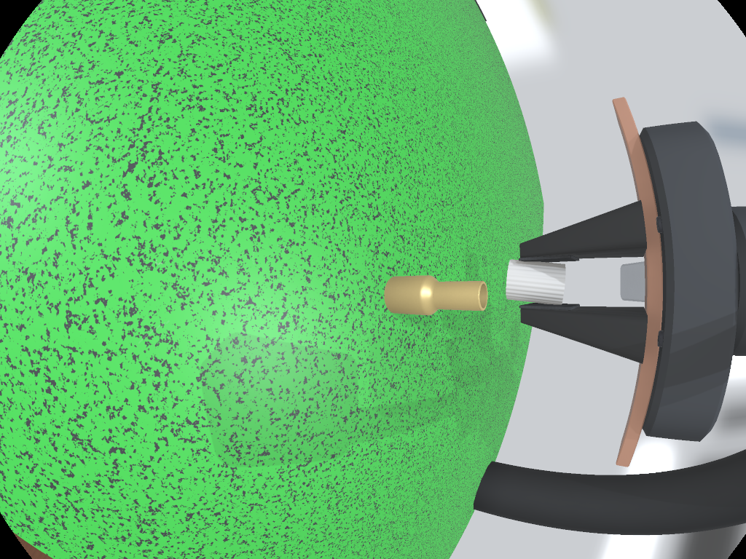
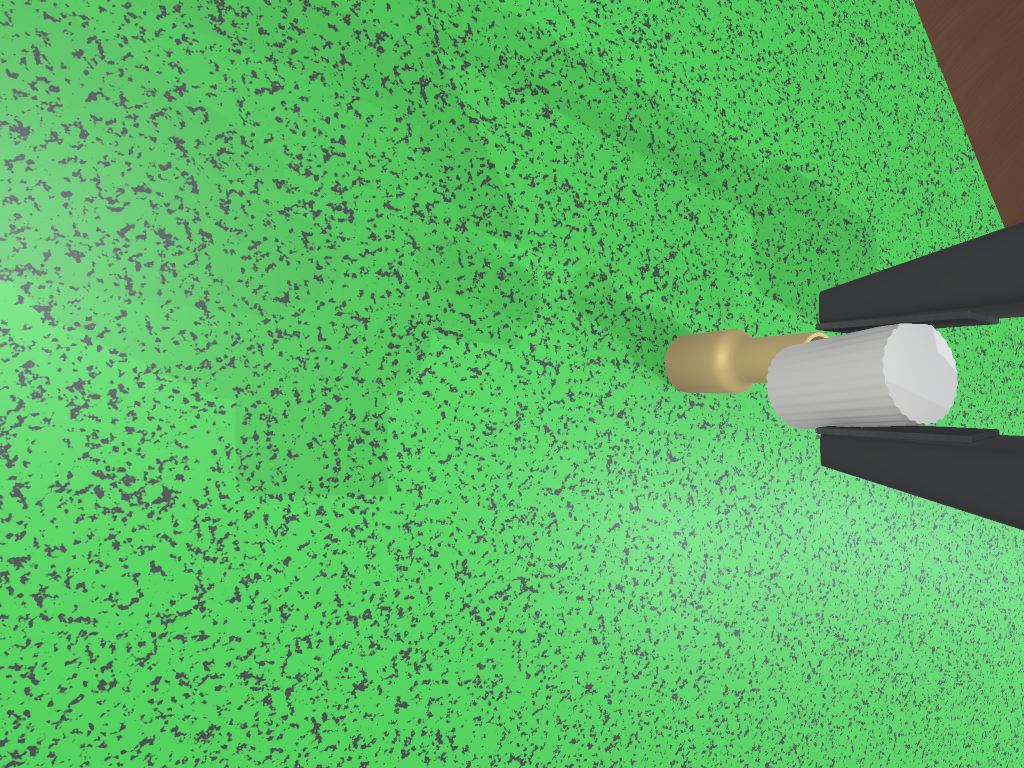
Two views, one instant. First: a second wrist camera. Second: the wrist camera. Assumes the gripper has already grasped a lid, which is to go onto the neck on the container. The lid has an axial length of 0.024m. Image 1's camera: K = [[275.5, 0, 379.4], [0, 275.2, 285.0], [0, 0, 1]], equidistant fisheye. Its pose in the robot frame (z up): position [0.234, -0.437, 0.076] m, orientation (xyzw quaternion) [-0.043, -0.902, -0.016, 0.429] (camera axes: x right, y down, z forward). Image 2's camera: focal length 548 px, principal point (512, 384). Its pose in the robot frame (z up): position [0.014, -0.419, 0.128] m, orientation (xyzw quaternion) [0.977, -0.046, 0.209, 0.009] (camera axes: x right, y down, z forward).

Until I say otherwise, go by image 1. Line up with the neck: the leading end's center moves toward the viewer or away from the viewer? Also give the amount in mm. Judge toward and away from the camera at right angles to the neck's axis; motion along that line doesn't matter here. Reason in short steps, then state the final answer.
Image 1: leading end at (509, 279), neck at (483, 295)
Image 2: leading end at (799, 387), neck at (819, 357)
Let g be the gap along the axis, d the offset away from image 1's camera, and s the offset downward in image 1
s ≈ -6.8 mm
In image 1 it looks 11.4 mm out along the axis: 0.95 g + 0.3 d + 0.01 s = 11.4
In image 2 it looks -3.7 mm out along the axis: 0.8 g - 0.59 d + 0.03 s = -3.7
Solving: g = 7.1 mm, d = 15.6 mm
Answer: toward, 15.6 mm

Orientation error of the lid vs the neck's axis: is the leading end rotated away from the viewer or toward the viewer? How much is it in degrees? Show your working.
If it were straight, the lid would be seen about 78° from end-on
It's seen about 83° from end-on
Its tail end leans 83 - 78 = 5° away from the viewer, so its leading end points toward the viewer
Answer: toward, 5°
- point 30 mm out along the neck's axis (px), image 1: (559, 296)
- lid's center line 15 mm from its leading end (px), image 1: (542, 282)
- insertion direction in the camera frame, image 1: [-0.77, 0.01, 0.63]
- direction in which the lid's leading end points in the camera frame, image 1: [-0.82, -0.10, 0.56]
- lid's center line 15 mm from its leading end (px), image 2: (868, 378)
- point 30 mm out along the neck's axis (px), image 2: (974, 349)
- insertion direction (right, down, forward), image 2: [-0.41, 0.00, 0.91]
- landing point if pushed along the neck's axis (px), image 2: (770, 386)
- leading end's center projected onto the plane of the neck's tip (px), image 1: (493, 279)

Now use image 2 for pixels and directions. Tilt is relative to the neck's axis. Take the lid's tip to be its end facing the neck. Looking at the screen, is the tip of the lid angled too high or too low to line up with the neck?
Too low

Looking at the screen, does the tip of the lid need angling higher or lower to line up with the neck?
Higher
